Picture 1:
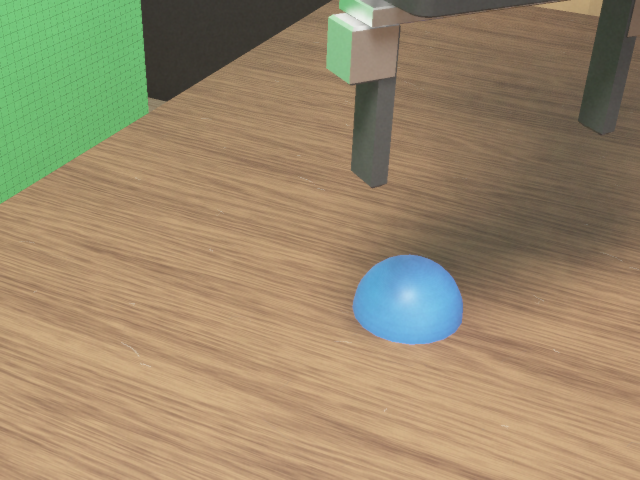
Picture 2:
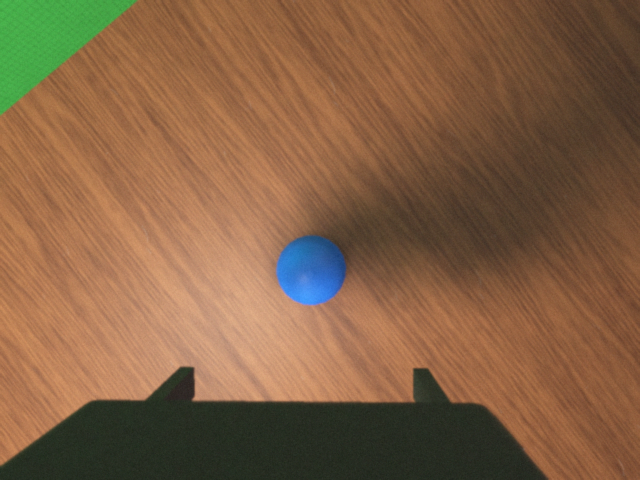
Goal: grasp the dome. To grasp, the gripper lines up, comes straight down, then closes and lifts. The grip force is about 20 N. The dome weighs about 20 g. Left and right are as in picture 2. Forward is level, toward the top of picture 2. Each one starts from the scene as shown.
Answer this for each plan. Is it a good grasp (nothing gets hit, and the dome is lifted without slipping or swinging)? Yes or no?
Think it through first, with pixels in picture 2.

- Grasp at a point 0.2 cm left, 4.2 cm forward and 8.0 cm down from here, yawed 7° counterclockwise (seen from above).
Open fingertips: [238, 275] and [380, 256]
Their height above the table: 1.5 cm
Way in: clear.
The fingers overlap it by 1.0 cm from their tips.
They meet a corner or a slope.
That's too steep for friction to hold.
Answer: No

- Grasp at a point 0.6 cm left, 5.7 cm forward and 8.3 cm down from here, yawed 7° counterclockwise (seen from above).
Open fingertips: [234, 252] and [373, 233]
Their height above the table: 1.2 cm
Way in: clear.
The fingers overlap it by 0.9 cm from their tips.
They meet a corner or a slope.
That's too steep for friction to hold.
Answer: No

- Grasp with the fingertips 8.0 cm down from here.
Open fingertips: [241, 327] and [383, 327]
Their height above the table: 1.5 cm
Way in: clear.
Between the pads: nothing. They close 1.1 cm to the side of it.
Answer: No

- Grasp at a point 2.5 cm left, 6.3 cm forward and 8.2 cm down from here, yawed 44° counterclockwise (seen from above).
Open fingertips: [225, 283] and [326, 185]
Their height above the table: 1.3 cm
Way in: clear.
Between the pads: nothing. They close 0.7 cm to the side of it.
Answer: No

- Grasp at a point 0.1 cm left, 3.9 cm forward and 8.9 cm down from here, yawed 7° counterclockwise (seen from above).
Open fingertips: [244, 278] and [380, 260]
Their height above the table: 0.6 cm
Way in: clear.
The fingers overlap it by 1.9 cm from their tips.
Width at the pads: 4.7 cm
Once gripped, the pads press on it about 20° from head-on.
Weight: about 20 g
Center of mass: [310, 271], 0.1 cm horizontally from the middle of where it's gripped
The pads can hold that.
Answer: Yes
